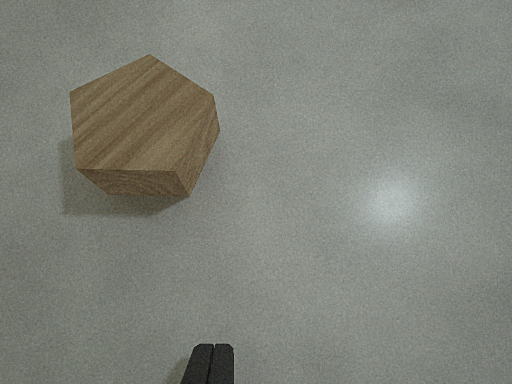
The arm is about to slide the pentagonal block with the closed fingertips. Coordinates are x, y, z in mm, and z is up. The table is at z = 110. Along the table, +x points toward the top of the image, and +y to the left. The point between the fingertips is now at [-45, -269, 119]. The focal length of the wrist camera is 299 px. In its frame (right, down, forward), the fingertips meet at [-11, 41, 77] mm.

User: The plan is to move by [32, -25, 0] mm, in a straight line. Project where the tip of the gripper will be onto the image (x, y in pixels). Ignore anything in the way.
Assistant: [302, 228]

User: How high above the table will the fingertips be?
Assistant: 9 mm

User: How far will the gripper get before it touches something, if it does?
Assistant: All the way
